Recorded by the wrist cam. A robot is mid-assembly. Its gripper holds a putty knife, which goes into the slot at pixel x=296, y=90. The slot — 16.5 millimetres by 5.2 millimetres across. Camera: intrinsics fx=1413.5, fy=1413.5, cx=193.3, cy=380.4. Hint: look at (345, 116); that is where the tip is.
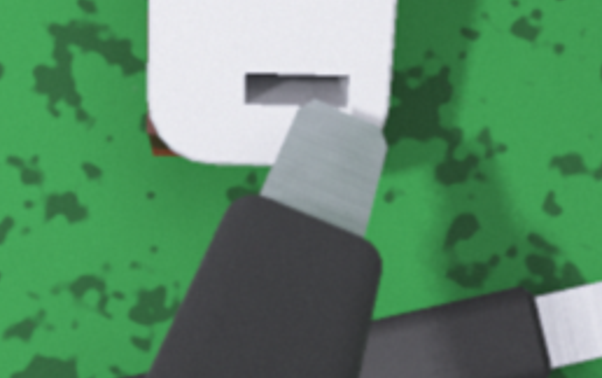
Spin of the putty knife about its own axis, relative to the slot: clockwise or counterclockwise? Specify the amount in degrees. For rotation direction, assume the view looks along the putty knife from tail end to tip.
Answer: 19° clockwise
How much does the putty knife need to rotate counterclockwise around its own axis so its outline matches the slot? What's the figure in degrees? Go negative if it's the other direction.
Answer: 19
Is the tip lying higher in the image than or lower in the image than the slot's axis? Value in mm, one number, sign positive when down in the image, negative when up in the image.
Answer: -0.1
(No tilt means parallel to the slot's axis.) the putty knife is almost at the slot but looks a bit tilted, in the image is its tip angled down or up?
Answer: its tip is angled up.
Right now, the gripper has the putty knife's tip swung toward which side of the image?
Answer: Right
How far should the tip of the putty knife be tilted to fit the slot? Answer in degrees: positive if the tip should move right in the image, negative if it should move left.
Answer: -10°
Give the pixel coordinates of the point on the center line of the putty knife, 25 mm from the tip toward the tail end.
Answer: (323, 180)
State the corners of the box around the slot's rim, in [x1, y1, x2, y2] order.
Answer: [243, 71, 350, 108]
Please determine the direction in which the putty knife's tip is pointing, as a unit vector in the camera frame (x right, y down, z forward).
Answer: [0.20, -0.49, 0.85]
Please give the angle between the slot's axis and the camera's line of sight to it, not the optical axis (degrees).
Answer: 11
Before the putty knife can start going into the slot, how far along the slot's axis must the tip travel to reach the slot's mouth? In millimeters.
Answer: Hard to tell from nearly end-on: probably 2 to 26 mm. A look from the side would settle it.
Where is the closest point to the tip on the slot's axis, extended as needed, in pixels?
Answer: (300, 116)
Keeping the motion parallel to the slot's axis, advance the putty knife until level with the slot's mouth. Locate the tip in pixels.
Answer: (337, 89)
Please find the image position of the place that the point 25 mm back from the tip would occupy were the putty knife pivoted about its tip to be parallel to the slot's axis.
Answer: (357, 155)
